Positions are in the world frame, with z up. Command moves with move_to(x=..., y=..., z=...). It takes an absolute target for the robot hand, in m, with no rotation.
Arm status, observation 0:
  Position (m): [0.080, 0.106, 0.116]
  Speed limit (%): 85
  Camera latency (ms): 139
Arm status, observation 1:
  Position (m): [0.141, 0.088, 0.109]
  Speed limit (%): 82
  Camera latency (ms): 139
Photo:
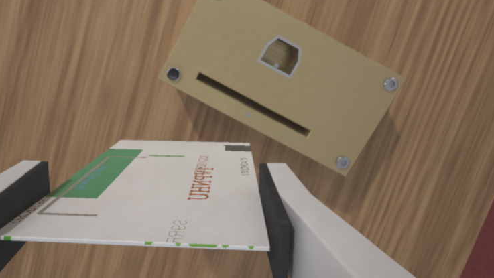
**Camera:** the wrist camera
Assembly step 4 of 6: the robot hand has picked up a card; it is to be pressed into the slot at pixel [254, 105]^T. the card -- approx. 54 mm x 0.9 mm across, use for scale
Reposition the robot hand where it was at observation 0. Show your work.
Now at [0.141, 0.088, 0.109]
Move by [-0.061, 0.018, 0.007]
x: 0.141 - 0.061 = 0.080
y: 0.088 + 0.018 = 0.106
z: 0.109 + 0.007 = 0.116
Answer: move_to(x=0.080, y=0.106, z=0.116)
